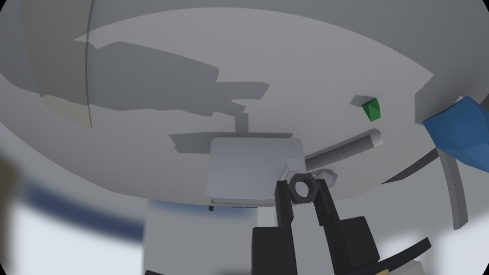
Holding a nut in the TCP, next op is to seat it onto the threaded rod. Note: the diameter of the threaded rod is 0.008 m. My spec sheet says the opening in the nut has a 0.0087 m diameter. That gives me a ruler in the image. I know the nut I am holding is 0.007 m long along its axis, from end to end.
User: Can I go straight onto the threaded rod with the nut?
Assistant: Not yet. Shift the nut 0.0152 m toward the top of the picture. Then guide it straight on.
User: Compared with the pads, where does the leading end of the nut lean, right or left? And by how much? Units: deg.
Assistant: Left, 1.1°
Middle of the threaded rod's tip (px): (294, 163)
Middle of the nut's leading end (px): (300, 190)
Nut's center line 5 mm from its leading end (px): (303, 188)
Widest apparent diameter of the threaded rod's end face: 14 px
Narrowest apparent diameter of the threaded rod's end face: 13 px
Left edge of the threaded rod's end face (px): (287, 164)
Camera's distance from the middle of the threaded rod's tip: 9.1 cm
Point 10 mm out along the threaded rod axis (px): (299, 155)
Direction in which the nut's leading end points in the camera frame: [-0.01, 0.48, 0.88]
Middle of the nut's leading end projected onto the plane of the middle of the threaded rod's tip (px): (297, 192)
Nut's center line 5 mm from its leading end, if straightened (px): (303, 187)
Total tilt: 2.0°
